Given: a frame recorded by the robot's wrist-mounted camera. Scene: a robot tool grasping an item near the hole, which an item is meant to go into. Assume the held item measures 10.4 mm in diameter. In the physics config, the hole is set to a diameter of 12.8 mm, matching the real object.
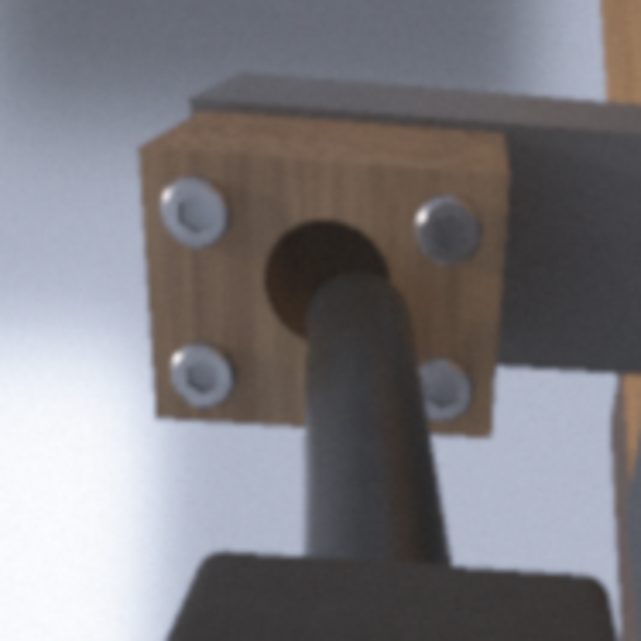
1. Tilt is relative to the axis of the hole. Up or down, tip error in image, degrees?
Up 6°
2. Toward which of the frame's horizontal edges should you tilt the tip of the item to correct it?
Toward the bottom edge
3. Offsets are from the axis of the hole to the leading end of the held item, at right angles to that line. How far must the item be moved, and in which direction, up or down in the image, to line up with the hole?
3.1 mm up
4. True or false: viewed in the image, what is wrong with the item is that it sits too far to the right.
True
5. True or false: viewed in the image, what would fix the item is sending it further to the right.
False
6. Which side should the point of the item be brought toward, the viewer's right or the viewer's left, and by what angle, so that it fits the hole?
The viewer's right, 6°
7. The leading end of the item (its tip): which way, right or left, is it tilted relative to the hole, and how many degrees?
Left, 6°
